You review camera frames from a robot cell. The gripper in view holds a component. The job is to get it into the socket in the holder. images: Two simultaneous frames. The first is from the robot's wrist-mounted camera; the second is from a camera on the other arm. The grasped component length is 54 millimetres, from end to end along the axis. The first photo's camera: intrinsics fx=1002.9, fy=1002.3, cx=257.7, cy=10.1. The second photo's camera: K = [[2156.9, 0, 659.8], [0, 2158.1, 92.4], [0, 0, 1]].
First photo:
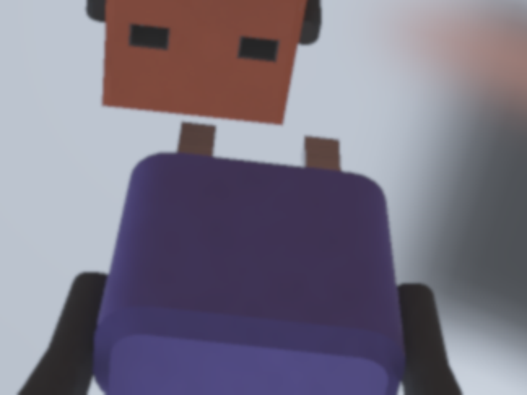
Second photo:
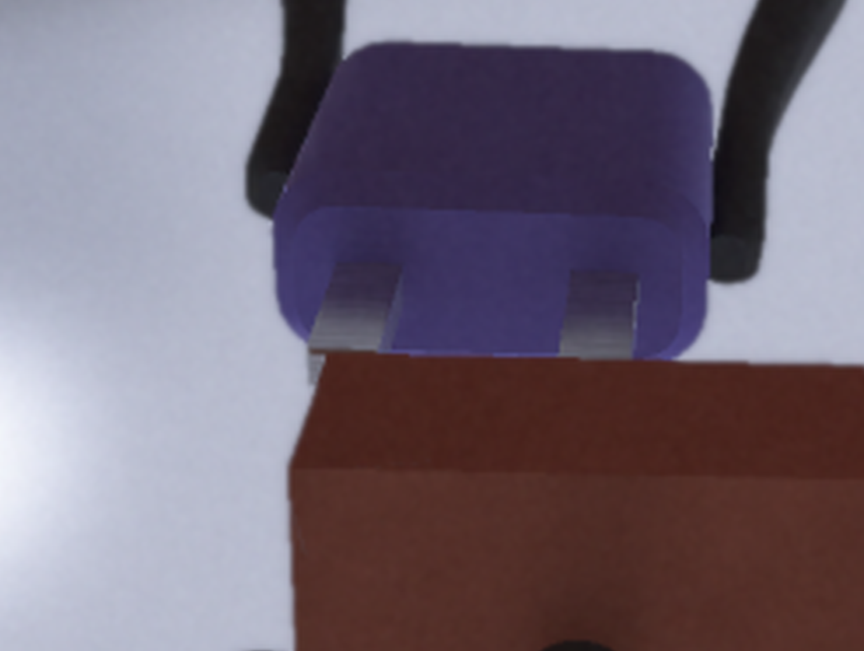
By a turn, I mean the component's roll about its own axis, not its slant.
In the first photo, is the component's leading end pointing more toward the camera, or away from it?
Away

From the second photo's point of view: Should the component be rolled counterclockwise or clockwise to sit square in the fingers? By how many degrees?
Clockwise, 6 degrees
